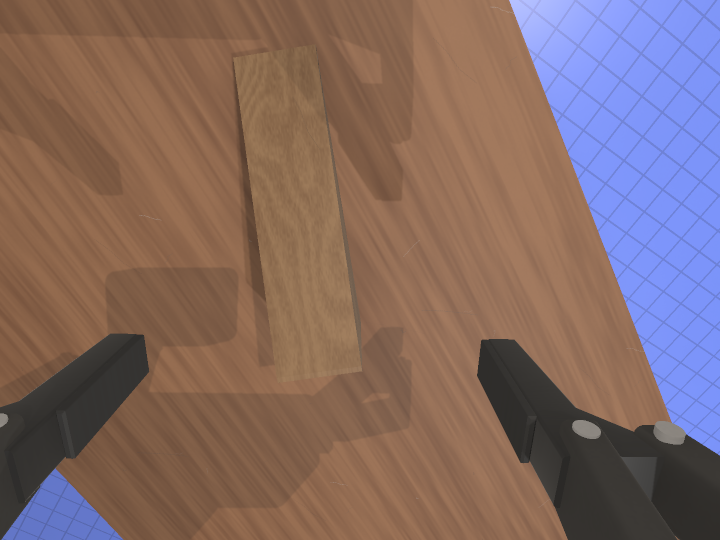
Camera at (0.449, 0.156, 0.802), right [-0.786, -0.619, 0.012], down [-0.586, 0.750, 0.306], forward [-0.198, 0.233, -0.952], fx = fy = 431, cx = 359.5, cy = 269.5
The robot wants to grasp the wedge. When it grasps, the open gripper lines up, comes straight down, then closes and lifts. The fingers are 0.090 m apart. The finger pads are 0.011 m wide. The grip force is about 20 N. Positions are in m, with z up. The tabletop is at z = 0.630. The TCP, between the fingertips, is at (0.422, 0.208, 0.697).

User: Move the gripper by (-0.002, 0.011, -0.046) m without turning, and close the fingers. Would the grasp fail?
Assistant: No

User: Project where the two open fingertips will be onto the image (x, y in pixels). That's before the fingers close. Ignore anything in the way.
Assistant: (193, 316) and (430, 320)

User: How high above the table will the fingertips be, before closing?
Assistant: 0.021 m
